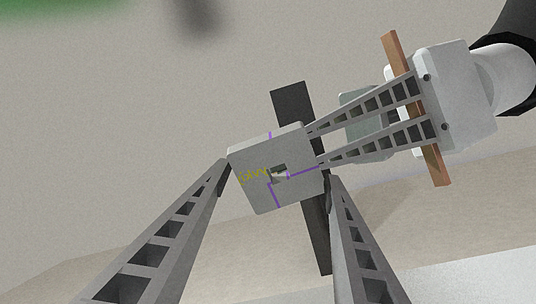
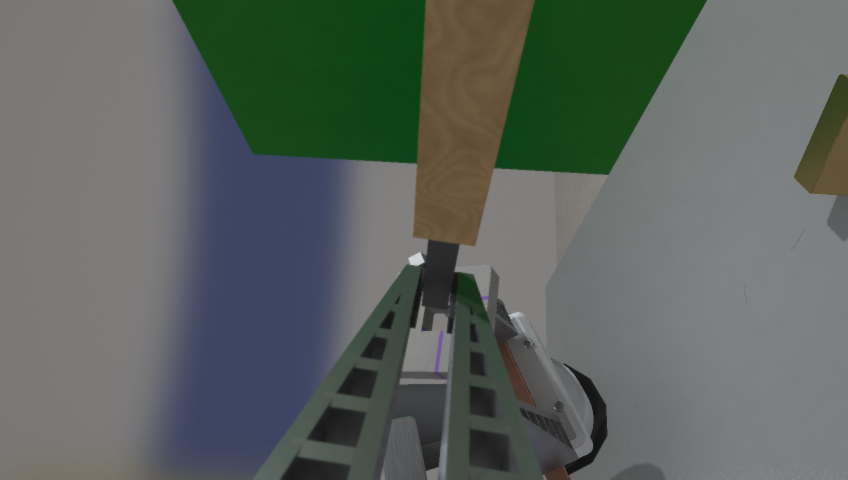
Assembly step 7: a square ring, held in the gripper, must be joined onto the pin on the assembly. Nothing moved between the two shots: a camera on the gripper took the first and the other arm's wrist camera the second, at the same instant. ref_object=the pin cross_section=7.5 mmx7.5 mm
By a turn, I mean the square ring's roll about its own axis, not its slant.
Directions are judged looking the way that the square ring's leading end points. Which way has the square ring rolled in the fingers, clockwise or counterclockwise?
Counterclockwise
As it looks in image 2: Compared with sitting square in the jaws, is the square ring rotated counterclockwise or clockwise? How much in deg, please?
Clockwise, 28 degrees
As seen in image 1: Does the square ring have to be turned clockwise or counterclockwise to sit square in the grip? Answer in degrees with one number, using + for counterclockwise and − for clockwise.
-28
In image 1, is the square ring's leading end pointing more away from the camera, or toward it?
Away
